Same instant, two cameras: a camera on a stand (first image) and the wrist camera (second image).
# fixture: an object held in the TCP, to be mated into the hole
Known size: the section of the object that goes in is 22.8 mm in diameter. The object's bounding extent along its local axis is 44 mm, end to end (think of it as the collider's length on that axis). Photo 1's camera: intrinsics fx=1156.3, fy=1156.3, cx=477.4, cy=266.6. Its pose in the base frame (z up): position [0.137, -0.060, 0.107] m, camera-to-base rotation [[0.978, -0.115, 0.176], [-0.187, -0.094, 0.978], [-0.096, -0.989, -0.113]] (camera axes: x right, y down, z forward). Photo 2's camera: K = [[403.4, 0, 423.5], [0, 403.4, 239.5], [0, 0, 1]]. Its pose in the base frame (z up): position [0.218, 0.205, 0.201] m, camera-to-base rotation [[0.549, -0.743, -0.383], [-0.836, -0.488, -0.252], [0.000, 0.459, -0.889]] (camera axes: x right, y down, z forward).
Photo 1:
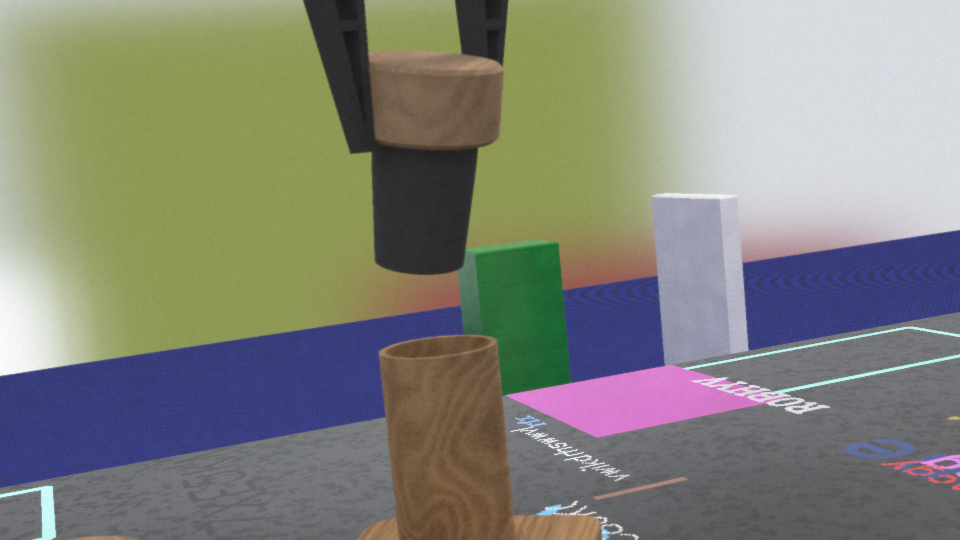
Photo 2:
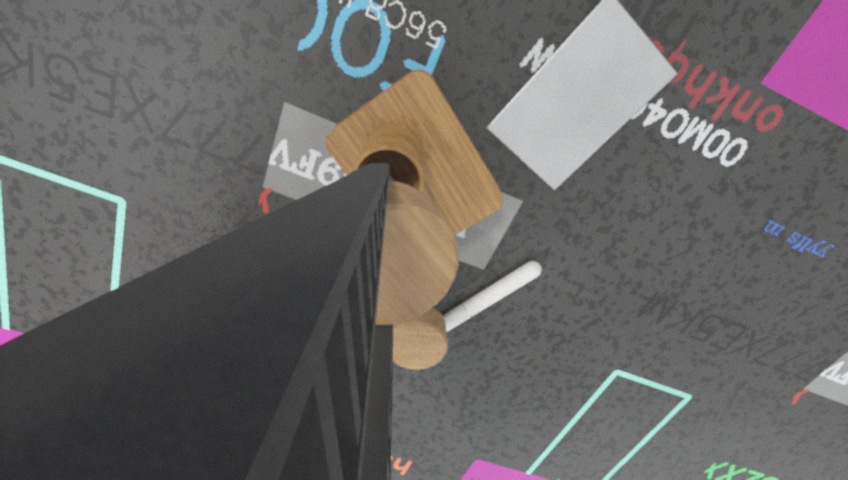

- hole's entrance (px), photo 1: (437, 346)
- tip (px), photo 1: (419, 261)
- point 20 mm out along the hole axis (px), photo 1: (428, 256)
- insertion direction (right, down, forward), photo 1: [0.10, 0.99, 0.11]
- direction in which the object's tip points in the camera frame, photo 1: [-0.06, 0.95, 0.29]
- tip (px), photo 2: (368, 197)
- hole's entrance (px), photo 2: (387, 181)
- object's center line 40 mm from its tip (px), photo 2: (389, 261)
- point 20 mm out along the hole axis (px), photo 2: (382, 202)
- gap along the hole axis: 19 mm
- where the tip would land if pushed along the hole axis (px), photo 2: (374, 178)
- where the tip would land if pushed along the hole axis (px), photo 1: (427, 344)
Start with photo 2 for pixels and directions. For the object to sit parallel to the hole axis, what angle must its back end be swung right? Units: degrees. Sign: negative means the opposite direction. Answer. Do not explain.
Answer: -13
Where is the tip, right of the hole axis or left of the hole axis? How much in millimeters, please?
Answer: left, 5 mm
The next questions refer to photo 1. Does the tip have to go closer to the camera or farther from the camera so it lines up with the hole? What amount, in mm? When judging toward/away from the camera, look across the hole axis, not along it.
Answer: closer, 4 mm
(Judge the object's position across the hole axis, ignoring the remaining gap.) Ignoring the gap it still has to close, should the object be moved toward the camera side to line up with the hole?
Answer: Yes
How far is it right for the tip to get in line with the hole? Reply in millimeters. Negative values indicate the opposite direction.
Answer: +2
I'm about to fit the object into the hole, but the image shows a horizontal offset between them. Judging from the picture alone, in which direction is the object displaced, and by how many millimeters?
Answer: Left, 2 mm.
